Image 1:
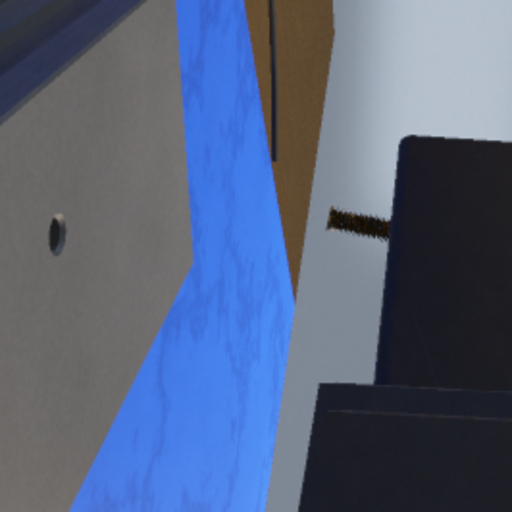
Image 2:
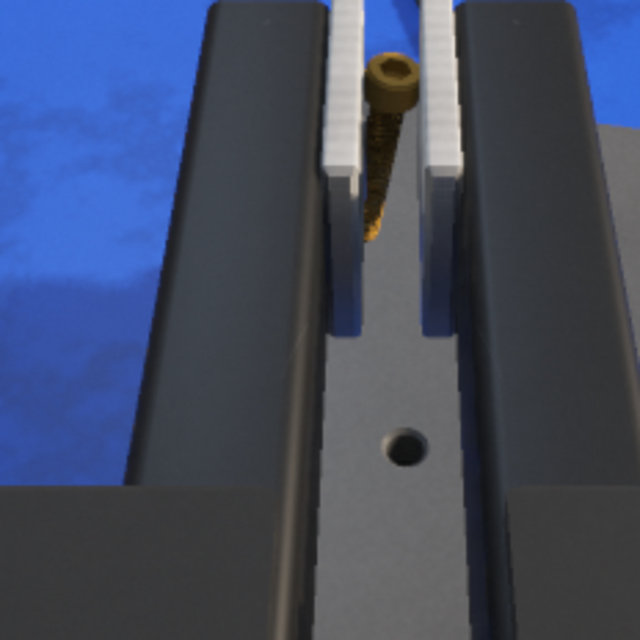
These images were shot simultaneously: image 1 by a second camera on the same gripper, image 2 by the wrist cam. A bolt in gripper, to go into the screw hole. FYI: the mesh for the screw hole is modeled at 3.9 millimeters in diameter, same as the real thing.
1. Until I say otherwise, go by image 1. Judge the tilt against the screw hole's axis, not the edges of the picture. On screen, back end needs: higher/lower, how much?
Higher, 8°
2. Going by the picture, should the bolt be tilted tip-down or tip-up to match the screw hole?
tip-down
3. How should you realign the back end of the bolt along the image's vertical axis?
Tilt it up
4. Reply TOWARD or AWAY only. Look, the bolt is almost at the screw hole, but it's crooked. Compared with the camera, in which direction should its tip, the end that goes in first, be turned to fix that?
AWAY
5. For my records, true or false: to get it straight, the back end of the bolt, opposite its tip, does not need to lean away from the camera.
True
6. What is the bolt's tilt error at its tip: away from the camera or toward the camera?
The tip is off by 5° toward the camera.
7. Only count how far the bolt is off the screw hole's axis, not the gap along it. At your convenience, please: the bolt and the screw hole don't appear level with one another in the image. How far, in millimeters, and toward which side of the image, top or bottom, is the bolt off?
Toward the top, 4 mm
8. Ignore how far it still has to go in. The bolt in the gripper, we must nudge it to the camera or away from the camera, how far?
Away from the camera, 2 mm.
